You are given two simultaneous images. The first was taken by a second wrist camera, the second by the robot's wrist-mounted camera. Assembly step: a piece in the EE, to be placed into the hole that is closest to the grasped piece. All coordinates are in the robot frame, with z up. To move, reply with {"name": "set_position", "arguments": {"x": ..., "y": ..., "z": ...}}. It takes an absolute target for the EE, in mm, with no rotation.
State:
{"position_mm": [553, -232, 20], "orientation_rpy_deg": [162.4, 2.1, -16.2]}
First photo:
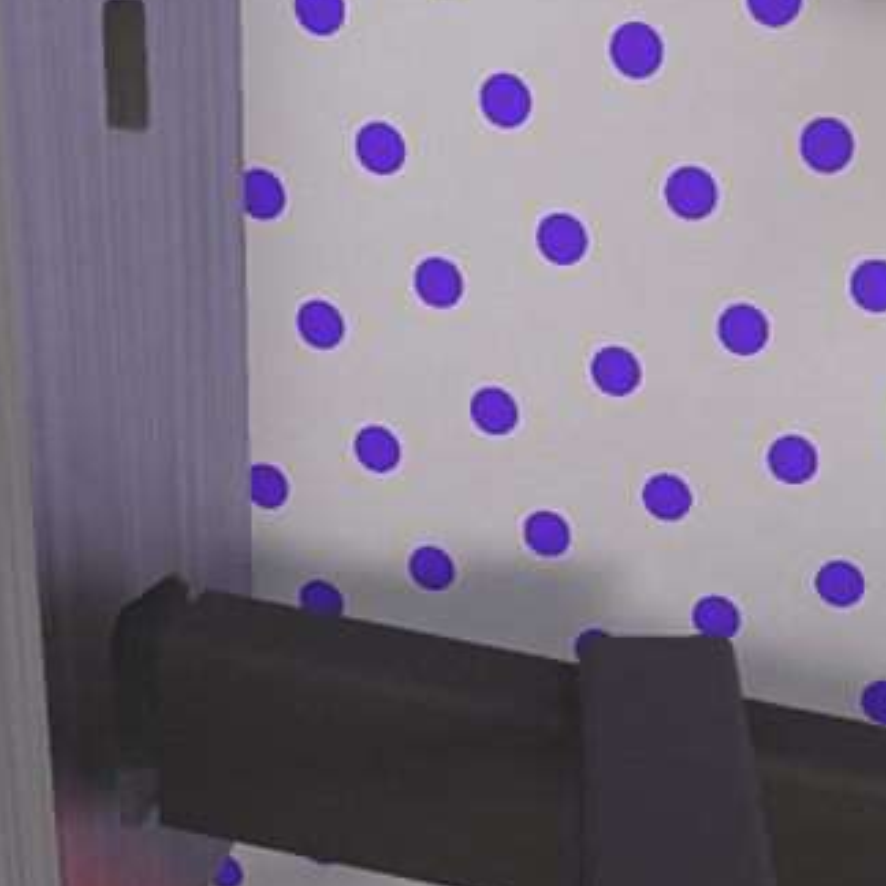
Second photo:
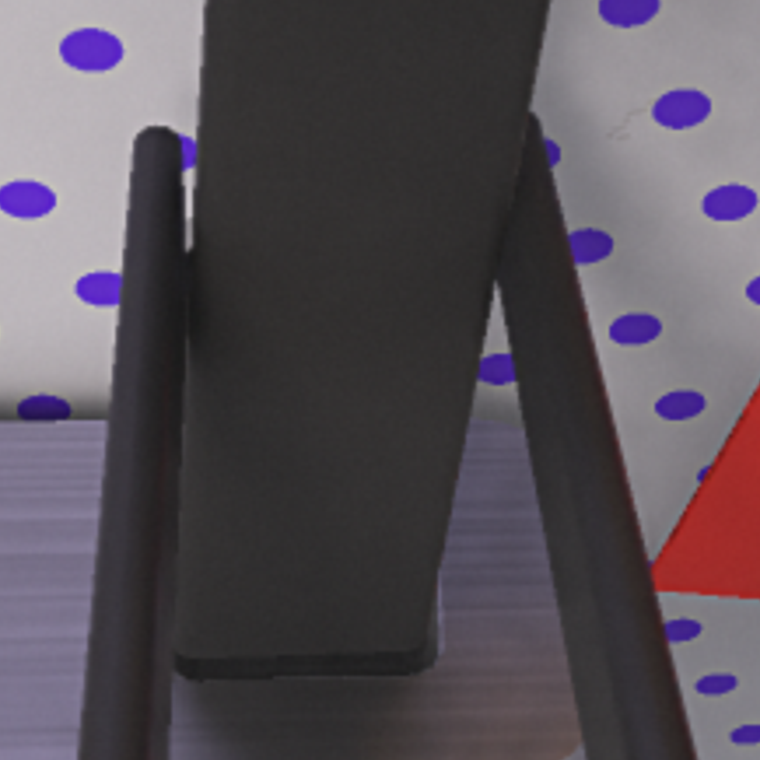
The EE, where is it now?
[553, -232, 20]
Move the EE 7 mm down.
{"name": "set_position", "arguments": {"x": 553, "y": -232, "z": 13}}
